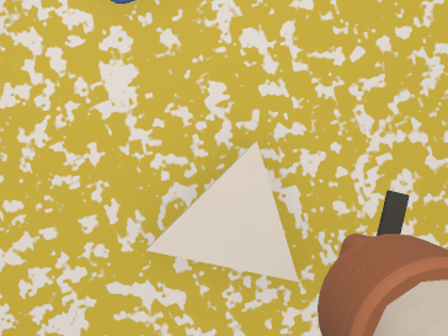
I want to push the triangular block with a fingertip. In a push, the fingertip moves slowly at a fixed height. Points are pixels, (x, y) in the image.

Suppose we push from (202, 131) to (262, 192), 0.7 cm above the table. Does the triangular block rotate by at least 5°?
Yes.
